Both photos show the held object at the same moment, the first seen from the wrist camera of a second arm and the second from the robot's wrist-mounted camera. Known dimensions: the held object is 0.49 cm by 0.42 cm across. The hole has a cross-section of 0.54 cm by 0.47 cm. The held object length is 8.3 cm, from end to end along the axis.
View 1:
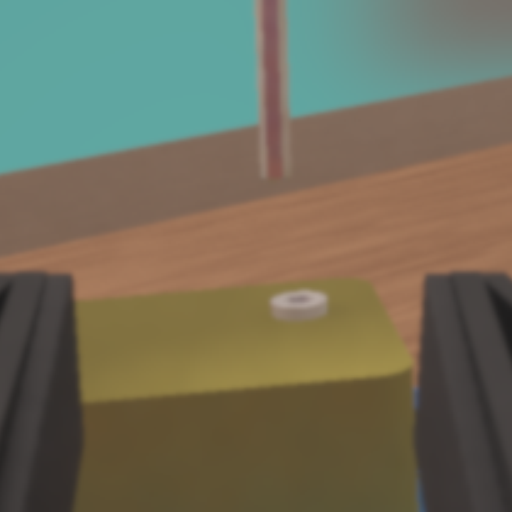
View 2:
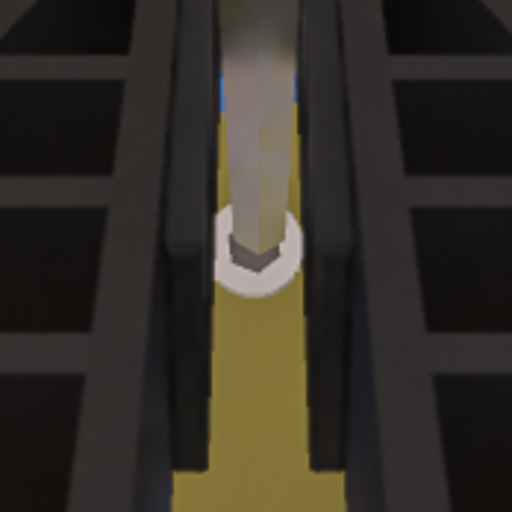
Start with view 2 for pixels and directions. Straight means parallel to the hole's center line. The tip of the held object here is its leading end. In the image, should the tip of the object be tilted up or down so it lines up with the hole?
up

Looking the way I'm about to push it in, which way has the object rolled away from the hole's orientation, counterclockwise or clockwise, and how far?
Clockwise, 8°.

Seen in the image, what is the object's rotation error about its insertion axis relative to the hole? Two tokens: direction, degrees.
clockwise 8

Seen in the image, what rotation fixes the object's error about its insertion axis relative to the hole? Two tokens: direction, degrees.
anticlockwise 8

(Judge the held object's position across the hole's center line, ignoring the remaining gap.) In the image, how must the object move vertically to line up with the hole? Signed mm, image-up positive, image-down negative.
+2.3 mm

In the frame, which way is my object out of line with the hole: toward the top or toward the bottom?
bottom
